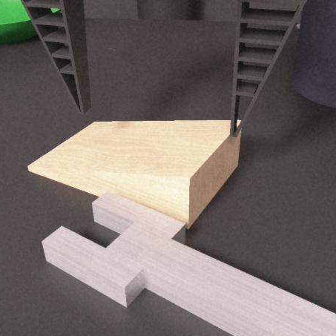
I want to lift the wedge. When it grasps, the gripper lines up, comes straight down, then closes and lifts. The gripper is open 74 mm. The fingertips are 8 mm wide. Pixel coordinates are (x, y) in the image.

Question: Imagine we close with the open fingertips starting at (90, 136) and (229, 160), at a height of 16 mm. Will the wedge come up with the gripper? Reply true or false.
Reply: false
